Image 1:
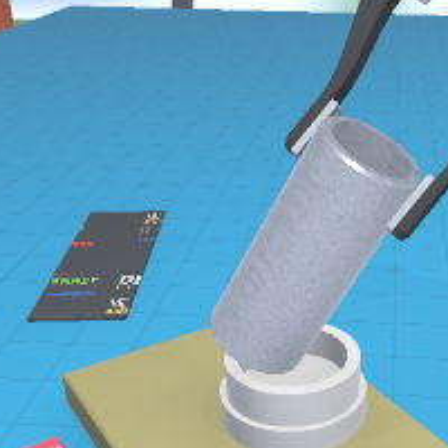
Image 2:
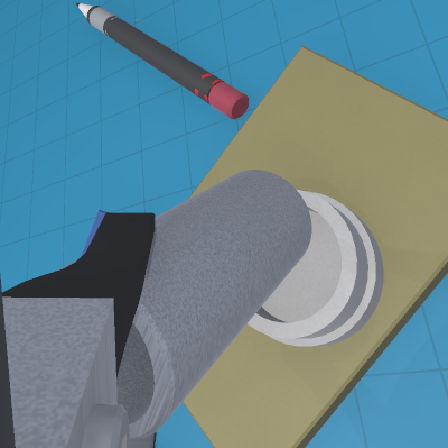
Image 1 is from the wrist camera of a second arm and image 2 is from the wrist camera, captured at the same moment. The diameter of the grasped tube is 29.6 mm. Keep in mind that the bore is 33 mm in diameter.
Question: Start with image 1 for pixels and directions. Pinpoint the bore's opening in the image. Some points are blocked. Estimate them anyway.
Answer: (292, 354)
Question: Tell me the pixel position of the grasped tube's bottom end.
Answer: (257, 335)
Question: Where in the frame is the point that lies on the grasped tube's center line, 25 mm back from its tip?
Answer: (295, 274)
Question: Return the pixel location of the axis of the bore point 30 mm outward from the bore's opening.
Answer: (290, 265)
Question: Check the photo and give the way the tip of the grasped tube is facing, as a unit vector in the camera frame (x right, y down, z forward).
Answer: [-0.49, 0.72, 0.49]
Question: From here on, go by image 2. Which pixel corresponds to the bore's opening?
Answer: (282, 259)
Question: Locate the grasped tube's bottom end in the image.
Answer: (259, 221)
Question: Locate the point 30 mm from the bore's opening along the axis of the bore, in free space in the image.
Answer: (231, 242)
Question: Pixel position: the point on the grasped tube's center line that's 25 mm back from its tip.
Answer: (218, 254)
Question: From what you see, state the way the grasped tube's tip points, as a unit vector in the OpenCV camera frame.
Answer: [0.52, -0.17, 0.84]
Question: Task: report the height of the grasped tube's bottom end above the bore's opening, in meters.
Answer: 0.0073
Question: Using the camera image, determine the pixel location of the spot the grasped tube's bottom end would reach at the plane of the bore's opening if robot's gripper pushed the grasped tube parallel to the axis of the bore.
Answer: (270, 225)
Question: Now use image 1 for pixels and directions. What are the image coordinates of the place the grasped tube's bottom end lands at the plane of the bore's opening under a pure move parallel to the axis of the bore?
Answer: (258, 356)
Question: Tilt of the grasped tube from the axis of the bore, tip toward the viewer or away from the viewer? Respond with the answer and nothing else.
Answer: Away
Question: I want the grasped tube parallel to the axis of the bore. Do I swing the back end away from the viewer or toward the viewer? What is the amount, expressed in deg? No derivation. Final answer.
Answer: 11 degrees away
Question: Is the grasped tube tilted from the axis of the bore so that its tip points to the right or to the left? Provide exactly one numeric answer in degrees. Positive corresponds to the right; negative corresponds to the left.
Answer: -27
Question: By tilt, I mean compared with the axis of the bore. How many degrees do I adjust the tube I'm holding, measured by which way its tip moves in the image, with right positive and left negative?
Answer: 27°
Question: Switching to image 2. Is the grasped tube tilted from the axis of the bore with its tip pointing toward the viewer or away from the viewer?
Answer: Away
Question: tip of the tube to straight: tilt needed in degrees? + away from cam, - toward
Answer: -11°
